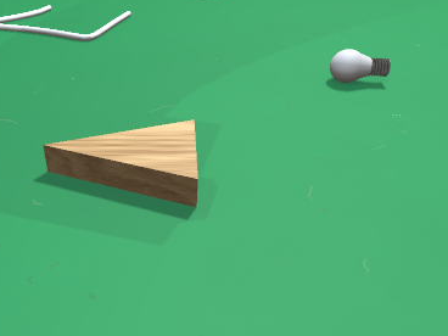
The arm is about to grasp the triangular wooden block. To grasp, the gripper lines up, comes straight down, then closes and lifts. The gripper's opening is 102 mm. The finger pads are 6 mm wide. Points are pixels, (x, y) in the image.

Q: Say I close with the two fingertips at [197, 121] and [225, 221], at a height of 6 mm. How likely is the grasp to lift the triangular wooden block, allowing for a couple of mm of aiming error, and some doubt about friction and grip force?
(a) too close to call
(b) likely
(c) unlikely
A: c
